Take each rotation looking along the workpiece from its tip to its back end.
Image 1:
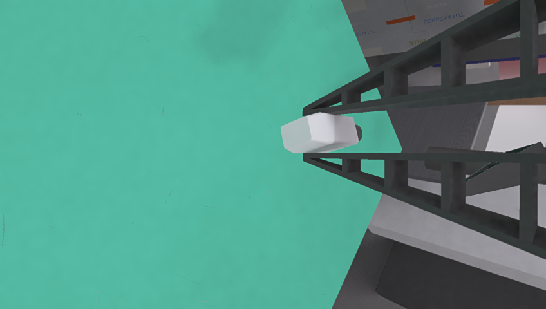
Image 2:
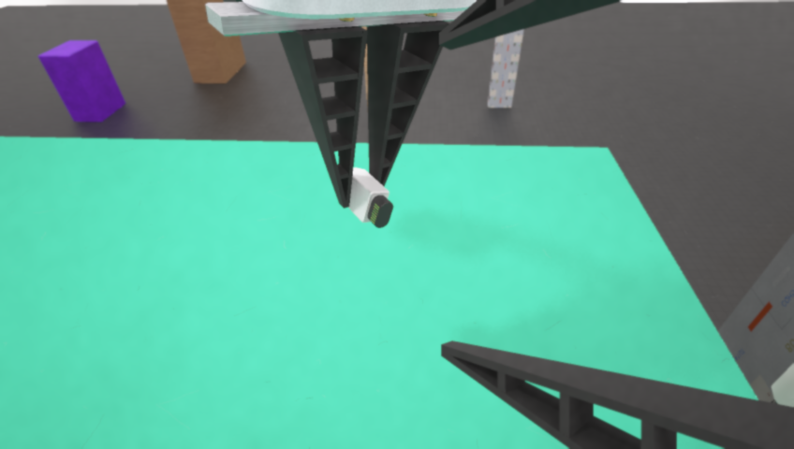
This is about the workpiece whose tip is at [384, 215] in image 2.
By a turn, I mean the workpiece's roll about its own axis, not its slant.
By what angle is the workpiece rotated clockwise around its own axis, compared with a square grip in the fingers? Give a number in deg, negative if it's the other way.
+13.6
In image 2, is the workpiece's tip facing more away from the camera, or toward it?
Toward
